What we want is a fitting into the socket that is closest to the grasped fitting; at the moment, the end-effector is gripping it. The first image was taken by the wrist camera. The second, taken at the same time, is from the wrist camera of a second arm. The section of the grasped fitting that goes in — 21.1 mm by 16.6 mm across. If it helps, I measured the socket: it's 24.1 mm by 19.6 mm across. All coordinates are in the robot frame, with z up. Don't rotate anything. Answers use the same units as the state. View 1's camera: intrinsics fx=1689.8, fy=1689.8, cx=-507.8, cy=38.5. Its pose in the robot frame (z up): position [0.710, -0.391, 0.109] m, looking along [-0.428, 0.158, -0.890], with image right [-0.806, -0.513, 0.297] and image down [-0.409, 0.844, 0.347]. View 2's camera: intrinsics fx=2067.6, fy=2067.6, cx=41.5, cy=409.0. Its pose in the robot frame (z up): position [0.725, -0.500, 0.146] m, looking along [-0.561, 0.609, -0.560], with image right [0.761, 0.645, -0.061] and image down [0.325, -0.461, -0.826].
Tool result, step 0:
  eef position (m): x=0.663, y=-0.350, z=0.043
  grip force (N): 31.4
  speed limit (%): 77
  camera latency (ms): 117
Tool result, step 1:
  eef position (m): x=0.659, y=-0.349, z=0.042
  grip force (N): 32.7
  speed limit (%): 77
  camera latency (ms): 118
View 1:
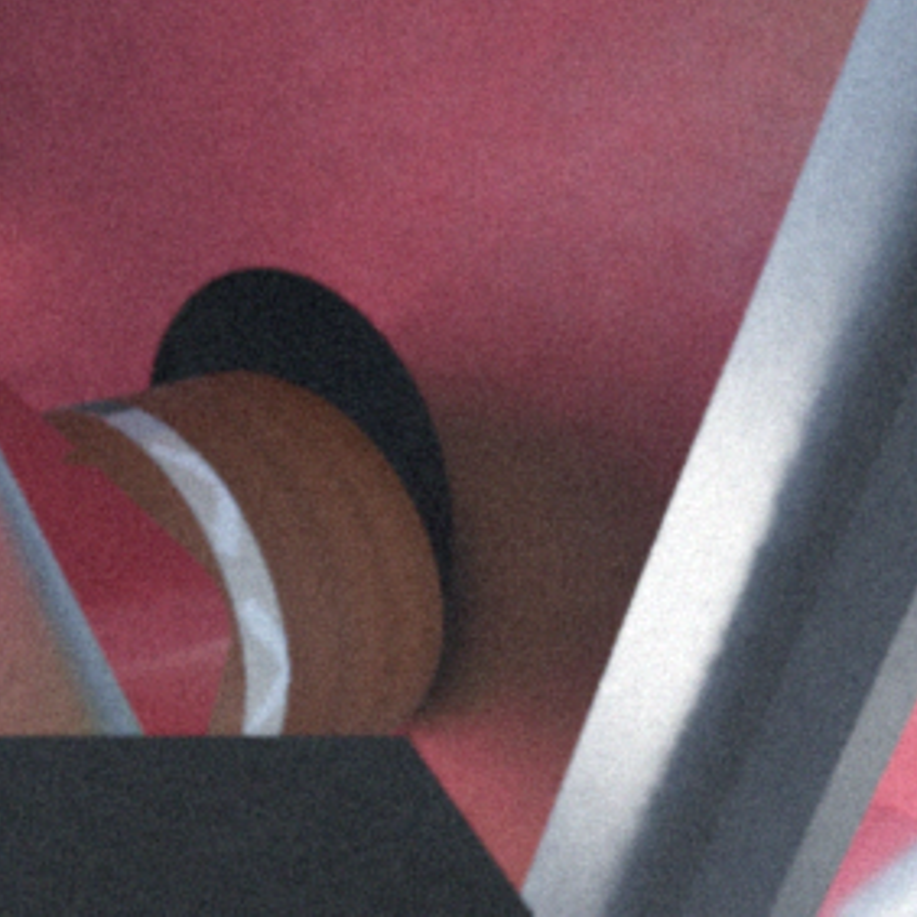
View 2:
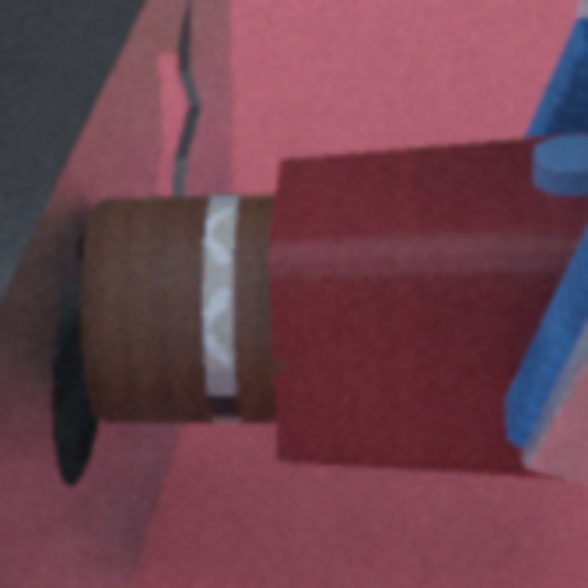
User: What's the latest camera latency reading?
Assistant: 118 ms
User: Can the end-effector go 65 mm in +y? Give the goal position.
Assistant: x=0.659, y=-0.284, z=0.042
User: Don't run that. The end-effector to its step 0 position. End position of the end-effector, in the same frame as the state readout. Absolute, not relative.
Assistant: x=0.663, y=-0.350, z=0.043
